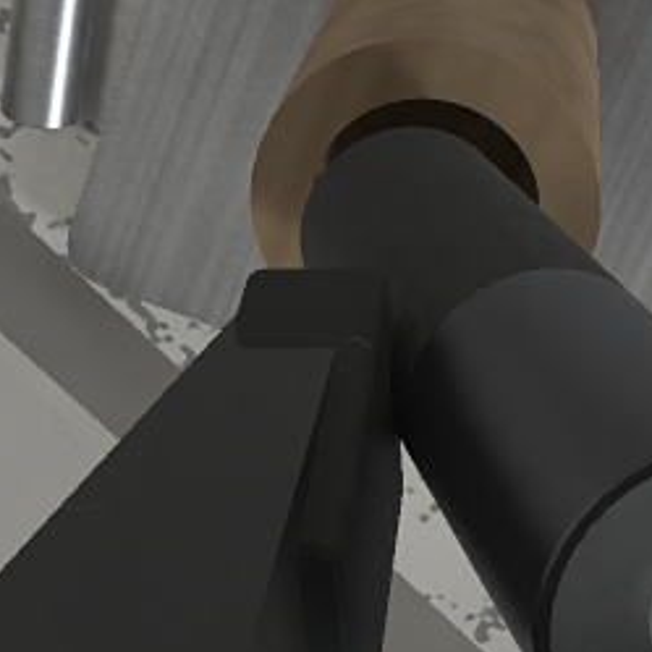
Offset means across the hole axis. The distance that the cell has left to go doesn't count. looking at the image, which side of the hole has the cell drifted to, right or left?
left
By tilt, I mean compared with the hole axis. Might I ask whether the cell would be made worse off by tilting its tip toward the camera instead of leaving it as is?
No
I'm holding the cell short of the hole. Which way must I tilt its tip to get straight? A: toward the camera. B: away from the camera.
A
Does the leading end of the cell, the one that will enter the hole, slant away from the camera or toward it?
away
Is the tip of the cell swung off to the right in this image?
No.
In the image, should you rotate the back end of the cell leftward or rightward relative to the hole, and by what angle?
Leftward, 17°
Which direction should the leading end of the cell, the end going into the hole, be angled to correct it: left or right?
right
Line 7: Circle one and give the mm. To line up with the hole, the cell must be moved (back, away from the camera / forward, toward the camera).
Forward, toward the camera, 1 mm
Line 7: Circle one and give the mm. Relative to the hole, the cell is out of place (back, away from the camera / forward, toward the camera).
Back, away from the camera, 1 mm
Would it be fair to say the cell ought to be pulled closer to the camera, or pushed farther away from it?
pulled
